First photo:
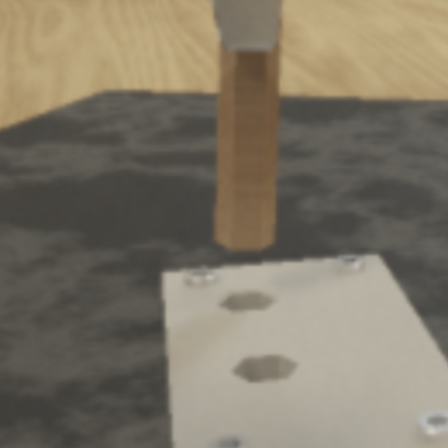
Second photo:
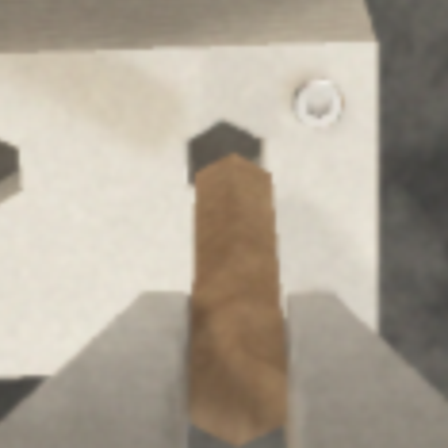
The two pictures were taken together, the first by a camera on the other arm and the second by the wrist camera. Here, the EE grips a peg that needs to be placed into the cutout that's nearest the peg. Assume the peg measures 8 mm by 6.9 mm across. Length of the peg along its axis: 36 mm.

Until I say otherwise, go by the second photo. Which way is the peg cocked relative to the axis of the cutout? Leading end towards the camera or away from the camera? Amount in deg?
5° towards

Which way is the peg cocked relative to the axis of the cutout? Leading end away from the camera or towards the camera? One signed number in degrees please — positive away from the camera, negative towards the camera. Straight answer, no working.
-5

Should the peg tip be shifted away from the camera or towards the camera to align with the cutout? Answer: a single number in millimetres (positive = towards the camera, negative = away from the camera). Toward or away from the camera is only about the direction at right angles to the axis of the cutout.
0
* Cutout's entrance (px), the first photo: [247, 300]
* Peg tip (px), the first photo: [245, 241]
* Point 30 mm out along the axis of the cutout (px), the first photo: [233, 83]
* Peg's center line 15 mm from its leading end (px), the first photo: [247, 133]
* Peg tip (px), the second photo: [233, 193]
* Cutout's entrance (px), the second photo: [224, 163]
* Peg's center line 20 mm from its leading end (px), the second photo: [235, 294]
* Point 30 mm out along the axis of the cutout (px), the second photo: [220, 280]
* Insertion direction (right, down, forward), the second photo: [0.01, -0.37, 0.93]
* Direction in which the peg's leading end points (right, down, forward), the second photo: [-0.01, -0.45, 0.89]
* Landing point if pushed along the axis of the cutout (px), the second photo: [233, 165]
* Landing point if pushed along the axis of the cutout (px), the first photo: [248, 297]

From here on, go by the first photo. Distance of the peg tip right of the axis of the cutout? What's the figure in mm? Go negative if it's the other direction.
0
